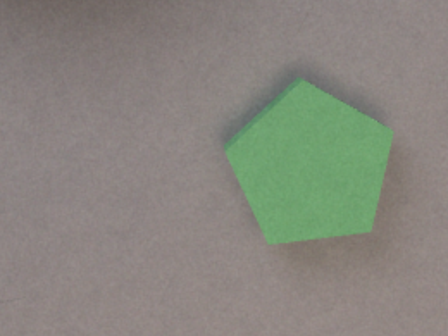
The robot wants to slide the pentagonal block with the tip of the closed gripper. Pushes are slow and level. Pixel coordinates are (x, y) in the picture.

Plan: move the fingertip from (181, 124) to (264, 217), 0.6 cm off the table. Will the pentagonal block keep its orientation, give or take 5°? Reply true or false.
false
